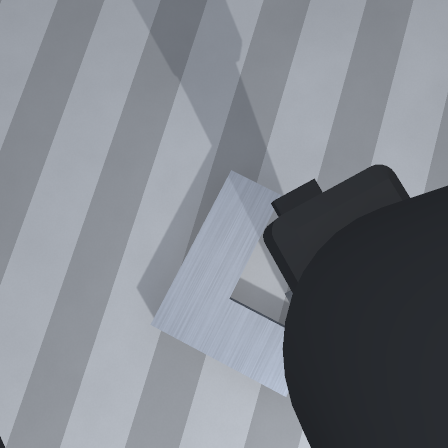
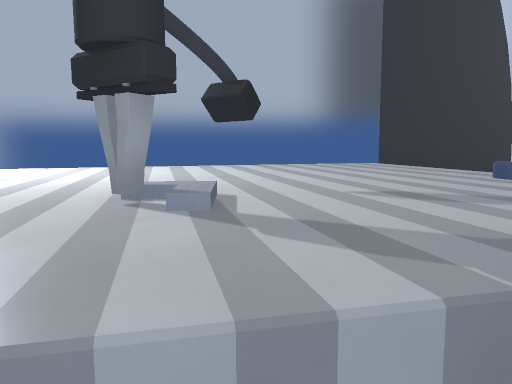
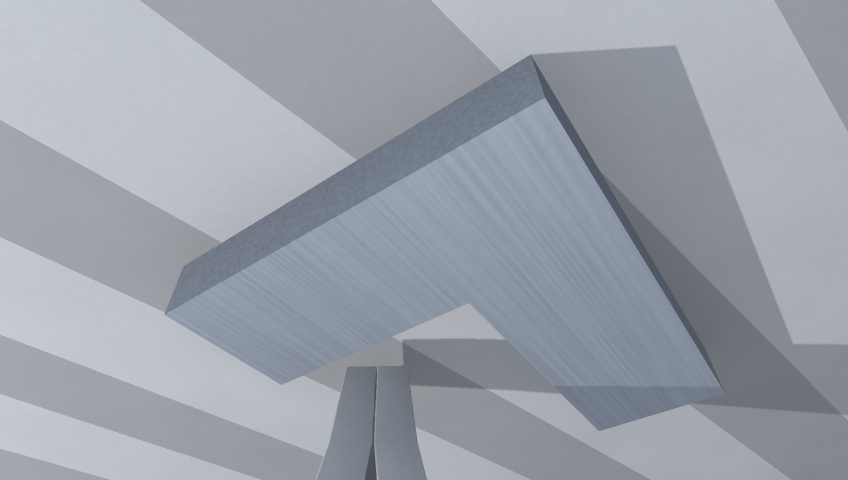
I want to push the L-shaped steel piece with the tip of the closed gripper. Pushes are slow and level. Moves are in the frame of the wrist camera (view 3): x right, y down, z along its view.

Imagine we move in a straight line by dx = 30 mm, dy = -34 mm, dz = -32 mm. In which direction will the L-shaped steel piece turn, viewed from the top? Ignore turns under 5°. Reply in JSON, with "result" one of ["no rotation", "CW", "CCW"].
{"result": "no rotation"}
